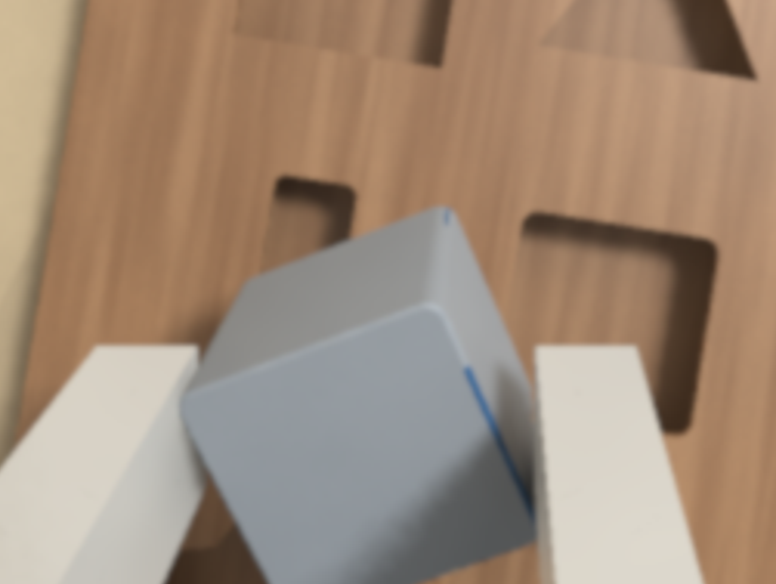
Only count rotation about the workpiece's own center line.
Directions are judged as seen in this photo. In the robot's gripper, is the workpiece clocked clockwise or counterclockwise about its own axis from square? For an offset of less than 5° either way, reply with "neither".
Counterclockwise

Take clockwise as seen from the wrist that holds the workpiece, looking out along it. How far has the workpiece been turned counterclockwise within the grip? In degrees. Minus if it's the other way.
22
